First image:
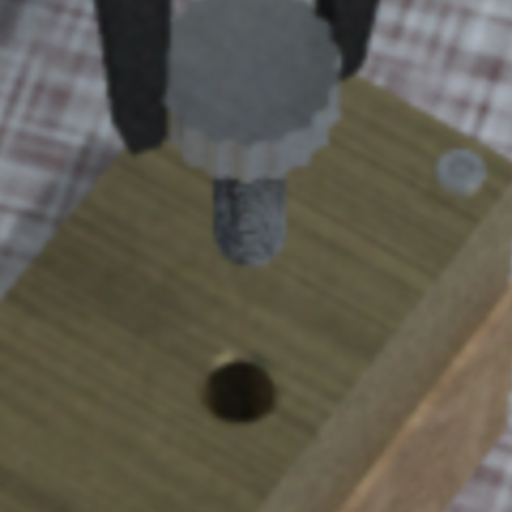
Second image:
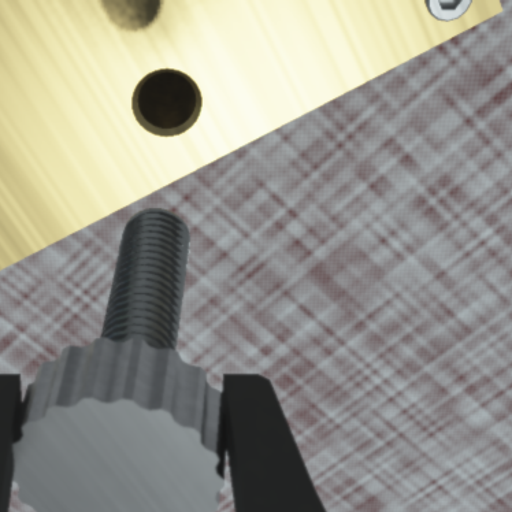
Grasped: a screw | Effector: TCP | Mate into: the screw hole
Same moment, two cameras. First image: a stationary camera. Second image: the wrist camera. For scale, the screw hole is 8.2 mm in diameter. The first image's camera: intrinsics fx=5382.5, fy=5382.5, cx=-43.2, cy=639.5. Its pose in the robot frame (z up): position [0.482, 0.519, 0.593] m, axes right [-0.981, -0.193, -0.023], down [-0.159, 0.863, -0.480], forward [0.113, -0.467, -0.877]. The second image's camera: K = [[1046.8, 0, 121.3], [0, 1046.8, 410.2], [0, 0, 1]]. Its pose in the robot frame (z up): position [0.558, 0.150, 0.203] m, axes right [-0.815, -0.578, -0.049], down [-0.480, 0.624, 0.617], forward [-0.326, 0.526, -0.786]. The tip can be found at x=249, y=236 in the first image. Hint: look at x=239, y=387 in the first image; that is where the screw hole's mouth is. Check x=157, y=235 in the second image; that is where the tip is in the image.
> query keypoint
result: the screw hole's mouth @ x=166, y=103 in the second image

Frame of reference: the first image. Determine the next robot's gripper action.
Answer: Tilt the screw's back end 6.0° further from the camera, pivoting on its tip. Shift the screw 1.9 mm further from the camera. Then guide it straight in.
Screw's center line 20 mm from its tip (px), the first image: x=248, y=150
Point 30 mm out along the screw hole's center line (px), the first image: x=246, y=245
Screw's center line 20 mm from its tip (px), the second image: x=138, y=345
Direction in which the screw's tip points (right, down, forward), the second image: [0.12, -0.67, 0.73]
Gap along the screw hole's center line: 34.9 mm
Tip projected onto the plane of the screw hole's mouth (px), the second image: x=162, y=115
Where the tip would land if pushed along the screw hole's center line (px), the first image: x=242, y=401
